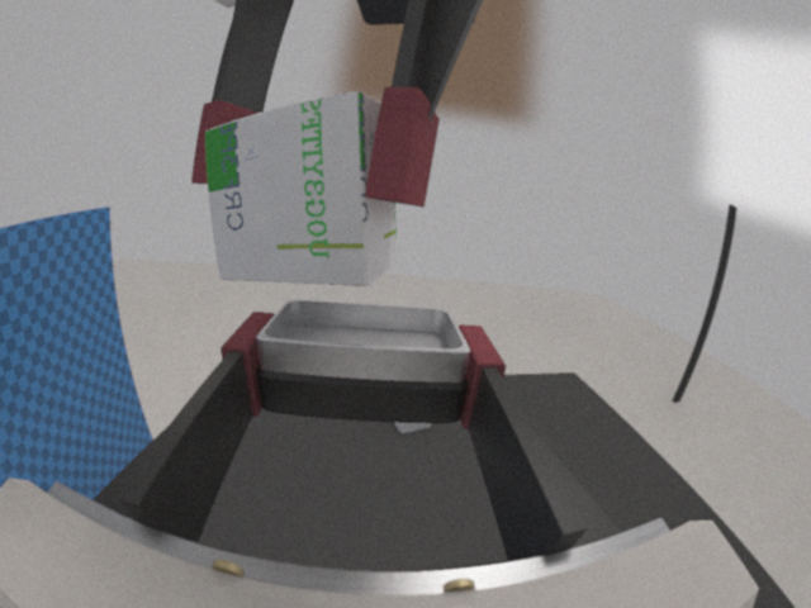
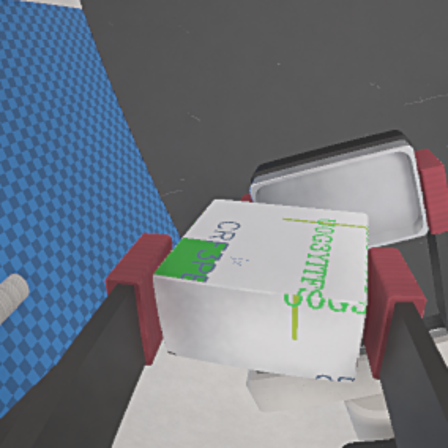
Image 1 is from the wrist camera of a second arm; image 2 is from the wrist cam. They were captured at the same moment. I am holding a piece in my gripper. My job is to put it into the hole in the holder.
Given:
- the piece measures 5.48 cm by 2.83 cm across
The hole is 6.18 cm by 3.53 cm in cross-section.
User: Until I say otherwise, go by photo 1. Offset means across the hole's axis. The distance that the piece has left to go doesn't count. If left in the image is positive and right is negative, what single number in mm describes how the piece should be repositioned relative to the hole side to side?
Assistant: -20.1 mm
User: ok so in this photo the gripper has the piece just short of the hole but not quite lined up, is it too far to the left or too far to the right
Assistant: too far to the left
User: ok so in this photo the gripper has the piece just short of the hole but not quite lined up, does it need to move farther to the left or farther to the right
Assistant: farther to the right
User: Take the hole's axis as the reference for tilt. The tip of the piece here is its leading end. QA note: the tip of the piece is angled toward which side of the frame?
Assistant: Right
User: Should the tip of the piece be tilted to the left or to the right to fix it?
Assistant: The tip should be tilted to the left.
